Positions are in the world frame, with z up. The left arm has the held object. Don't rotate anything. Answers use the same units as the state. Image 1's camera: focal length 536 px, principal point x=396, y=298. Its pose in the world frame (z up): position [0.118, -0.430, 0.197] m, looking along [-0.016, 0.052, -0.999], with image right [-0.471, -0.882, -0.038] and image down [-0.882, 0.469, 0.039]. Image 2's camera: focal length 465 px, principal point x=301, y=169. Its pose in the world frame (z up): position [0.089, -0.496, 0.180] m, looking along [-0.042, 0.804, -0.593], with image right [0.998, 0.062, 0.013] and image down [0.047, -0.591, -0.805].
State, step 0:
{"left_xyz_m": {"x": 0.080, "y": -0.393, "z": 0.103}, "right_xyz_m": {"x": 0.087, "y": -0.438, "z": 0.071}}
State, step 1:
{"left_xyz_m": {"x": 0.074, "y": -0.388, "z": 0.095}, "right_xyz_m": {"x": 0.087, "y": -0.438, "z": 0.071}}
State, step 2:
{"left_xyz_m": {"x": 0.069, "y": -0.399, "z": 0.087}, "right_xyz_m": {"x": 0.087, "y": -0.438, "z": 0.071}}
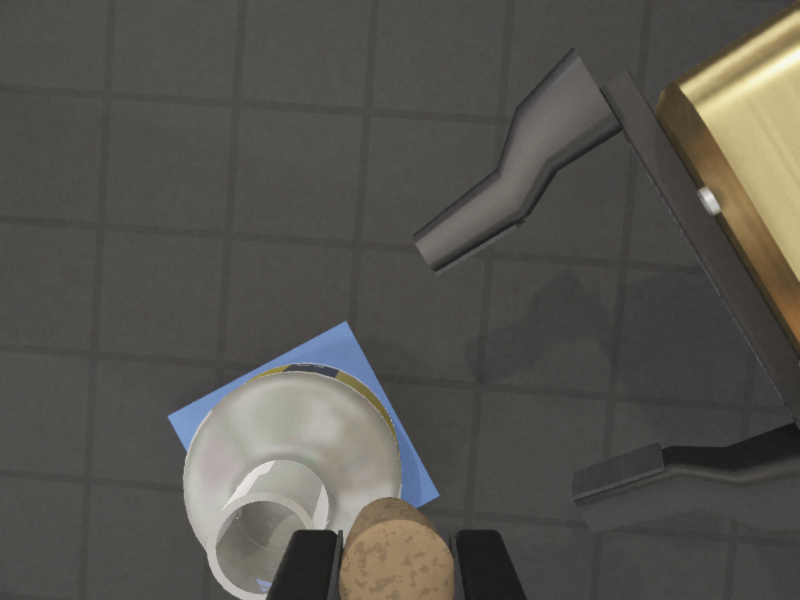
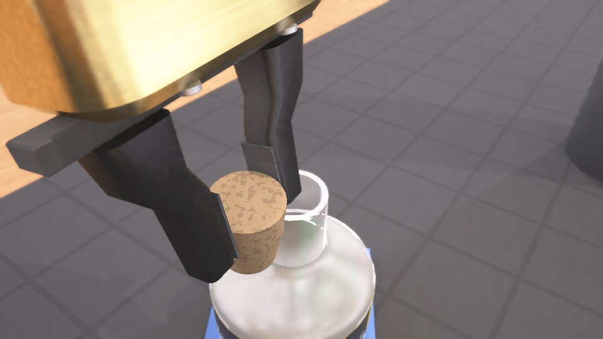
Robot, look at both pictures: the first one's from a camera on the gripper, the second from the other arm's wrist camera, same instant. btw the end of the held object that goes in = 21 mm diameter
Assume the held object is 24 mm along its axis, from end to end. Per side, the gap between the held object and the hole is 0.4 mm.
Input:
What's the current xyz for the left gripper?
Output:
{"x": 0.069, "y": -0.399, "z": 0.087}
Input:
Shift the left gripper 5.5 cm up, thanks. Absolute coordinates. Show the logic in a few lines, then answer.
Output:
Now at {"x": 0.069, "y": -0.399, "z": 0.087}
Move by {"x": 0.000, "y": 0.000, "z": 0.055}
x: 0.069 + 0.000 = 0.069
y: -0.399 + 0.000 = -0.399
z: 0.087 + 0.055 = 0.142
Answer: {"x": 0.069, "y": -0.399, "z": 0.142}
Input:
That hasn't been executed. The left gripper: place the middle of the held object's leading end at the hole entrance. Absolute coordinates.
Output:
{"x": 0.080, "y": -0.372, "z": 0.088}
